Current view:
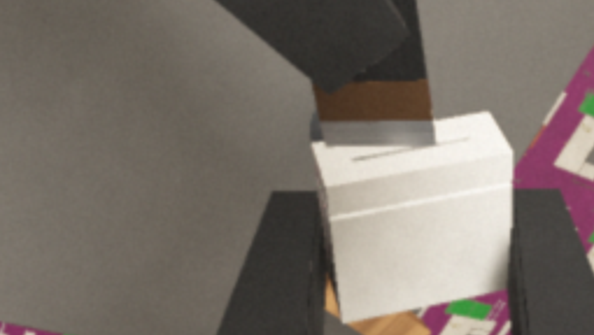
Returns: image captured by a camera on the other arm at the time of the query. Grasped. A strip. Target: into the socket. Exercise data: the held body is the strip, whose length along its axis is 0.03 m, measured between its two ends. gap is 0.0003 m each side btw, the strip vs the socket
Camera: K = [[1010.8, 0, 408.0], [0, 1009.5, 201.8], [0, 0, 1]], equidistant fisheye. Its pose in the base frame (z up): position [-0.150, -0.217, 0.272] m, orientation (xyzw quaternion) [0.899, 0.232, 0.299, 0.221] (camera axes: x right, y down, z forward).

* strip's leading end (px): x=380, y=145
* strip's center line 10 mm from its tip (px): x=368, y=81

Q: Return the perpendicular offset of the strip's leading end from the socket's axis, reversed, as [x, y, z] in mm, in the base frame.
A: [3.1, 2.6, 0.7]
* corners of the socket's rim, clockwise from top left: x=351, y=156, x=466, y=135, x=469, y=139, x=353, y=160

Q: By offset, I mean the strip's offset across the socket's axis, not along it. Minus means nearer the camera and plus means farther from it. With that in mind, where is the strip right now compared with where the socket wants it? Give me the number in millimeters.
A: -0.9 mm

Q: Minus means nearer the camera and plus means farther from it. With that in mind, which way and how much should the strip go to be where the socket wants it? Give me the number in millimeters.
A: +0.9 mm
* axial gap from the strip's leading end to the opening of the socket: 1.2 mm
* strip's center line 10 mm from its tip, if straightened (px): x=375, y=81
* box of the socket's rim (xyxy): [351, 135, 469, 160]
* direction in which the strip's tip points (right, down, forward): [0.13, 0.79, 0.60]

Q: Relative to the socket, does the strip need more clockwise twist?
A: No.
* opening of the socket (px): x=410, y=147

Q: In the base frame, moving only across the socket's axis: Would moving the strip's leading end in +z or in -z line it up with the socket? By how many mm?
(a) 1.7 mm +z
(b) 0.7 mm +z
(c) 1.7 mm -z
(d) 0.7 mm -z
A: b
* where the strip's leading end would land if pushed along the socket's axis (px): x=381, y=153

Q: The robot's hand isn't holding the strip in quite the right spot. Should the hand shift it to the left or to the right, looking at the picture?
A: It should shift it to the right.
